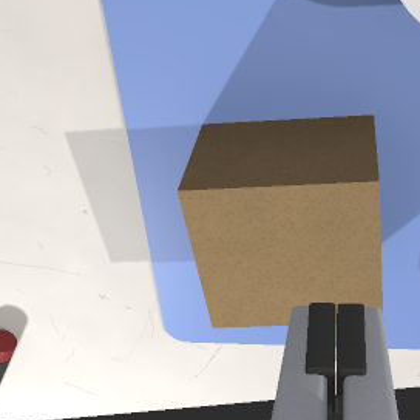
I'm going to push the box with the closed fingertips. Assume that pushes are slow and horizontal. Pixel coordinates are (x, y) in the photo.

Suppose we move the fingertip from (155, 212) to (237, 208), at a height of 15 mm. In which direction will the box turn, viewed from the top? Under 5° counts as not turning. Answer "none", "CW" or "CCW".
none
